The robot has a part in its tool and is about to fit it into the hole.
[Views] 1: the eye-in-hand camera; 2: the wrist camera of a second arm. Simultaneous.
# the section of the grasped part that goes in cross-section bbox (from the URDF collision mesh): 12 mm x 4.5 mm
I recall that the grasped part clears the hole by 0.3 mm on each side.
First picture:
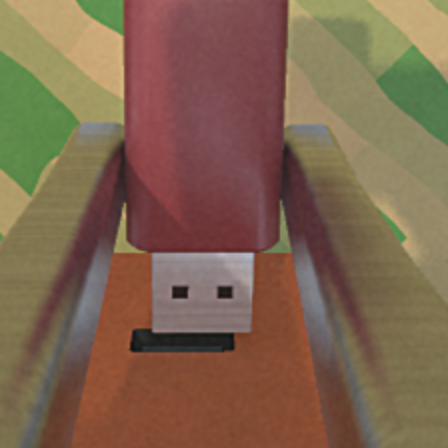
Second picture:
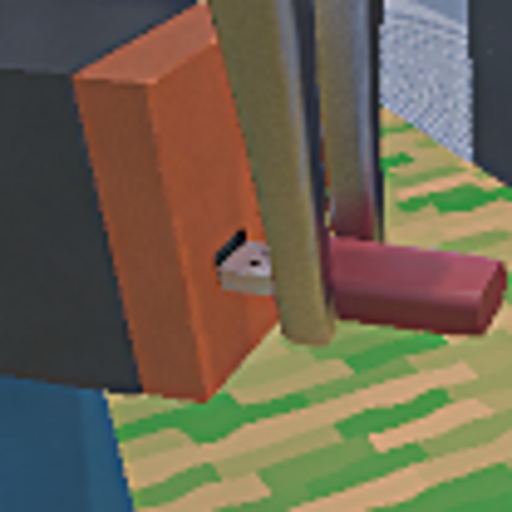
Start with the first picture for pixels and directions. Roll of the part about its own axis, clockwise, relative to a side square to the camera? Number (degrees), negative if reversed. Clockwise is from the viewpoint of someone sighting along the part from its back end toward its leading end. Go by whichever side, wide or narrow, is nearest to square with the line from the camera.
0.0
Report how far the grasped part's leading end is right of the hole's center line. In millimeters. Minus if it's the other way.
2.4
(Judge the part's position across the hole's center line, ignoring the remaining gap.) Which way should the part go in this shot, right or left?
It should go left.
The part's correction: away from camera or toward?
Toward the camera.
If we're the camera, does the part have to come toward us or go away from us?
toward us
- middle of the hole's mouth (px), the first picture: [182, 339]
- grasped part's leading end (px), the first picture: [202, 323]
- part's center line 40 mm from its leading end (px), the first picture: [206, 7]
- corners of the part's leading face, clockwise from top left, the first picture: [154, 314], [249, 314], [251, 333], [152, 334]
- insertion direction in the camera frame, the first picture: [-0.03, 0.96, 0.27]
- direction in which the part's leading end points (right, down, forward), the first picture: [-0.03, 0.96, 0.27]
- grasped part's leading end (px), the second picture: [233, 265]
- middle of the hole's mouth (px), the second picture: [231, 252]
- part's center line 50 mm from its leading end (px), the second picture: [489, 298]
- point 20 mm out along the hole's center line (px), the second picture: [329, 265]
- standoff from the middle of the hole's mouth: 1.5 mm
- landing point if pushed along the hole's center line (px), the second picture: [226, 264]
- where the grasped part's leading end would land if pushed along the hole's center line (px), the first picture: [202, 334]
